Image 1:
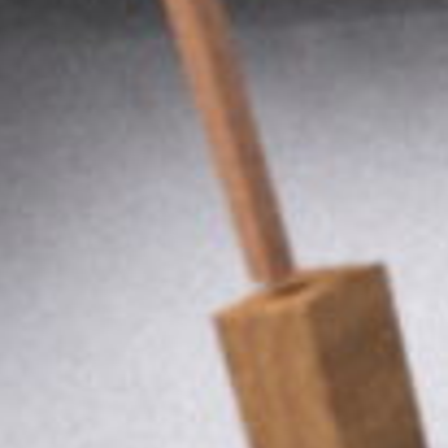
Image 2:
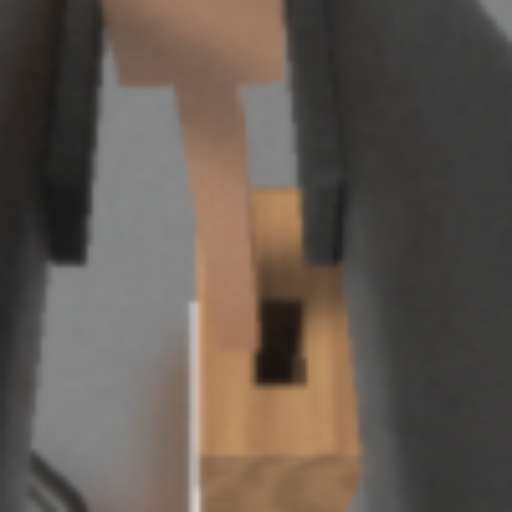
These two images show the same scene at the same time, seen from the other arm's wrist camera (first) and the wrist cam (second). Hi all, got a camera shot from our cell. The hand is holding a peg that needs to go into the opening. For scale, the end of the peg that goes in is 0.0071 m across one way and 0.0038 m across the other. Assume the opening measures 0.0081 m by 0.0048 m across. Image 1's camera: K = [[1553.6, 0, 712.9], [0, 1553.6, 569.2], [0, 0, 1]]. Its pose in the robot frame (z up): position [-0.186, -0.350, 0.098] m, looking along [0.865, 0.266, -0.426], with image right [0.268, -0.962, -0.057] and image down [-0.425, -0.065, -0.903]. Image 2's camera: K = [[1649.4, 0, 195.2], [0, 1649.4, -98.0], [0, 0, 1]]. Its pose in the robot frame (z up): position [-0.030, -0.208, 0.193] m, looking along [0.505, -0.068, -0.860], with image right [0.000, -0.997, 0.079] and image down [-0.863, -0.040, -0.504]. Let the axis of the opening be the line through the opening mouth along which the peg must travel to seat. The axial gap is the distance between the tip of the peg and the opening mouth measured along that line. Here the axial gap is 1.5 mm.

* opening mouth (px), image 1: [291, 290]
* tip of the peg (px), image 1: [274, 278]
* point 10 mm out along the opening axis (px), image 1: [273, 222]
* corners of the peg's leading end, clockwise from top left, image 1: [250, 285], [276, 274], [297, 271], [273, 282]
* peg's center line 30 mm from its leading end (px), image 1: [213, 69]
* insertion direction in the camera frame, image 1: [0.14, 0.90, 0.40]
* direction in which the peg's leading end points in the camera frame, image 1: [0.18, 0.91, 0.36]
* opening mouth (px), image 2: [279, 343]
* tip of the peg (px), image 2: [238, 313]
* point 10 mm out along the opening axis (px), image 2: [282, 311]
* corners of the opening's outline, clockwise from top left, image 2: [252, 300], [303, 299], [306, 387], [253, 387]
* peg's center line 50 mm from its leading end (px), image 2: [209, 77]
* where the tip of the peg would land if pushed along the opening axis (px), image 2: [238, 318]
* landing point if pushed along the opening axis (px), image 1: [277, 288]
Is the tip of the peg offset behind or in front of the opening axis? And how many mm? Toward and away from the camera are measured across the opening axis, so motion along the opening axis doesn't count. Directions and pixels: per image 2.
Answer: behind, 2 mm
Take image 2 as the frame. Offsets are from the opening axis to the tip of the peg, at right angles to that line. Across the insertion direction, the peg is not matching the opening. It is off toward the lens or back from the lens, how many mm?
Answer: Back from the lens, 2 mm.
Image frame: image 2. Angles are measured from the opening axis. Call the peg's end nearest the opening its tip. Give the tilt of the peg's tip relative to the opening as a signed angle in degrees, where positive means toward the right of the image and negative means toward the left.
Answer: +2.9°
